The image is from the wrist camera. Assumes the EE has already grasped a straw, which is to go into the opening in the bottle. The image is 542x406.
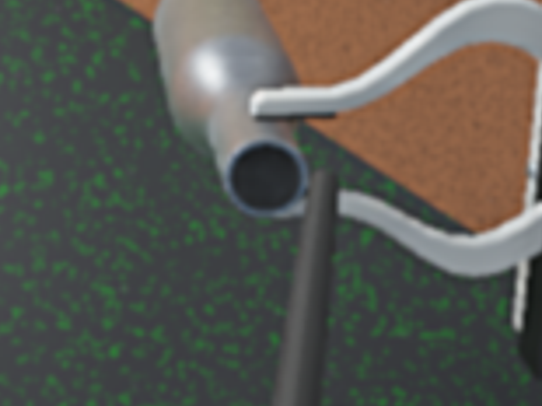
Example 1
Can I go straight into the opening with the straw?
No. Tilt the straw's rear end 11° to the right and 7° away from the viewer, pivoting on its tip. Move the straw 11 mm to the left. Then guide it straight in.
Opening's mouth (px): (266, 178)
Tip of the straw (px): (324, 184)
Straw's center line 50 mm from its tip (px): (311, 289)
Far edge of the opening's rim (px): (279, 209)
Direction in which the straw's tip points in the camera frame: [-0.09, -0.49, 0.87]
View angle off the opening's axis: 23°
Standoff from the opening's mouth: 20 mm
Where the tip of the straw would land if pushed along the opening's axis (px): (307, 148)
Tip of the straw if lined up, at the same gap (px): (280, 216)
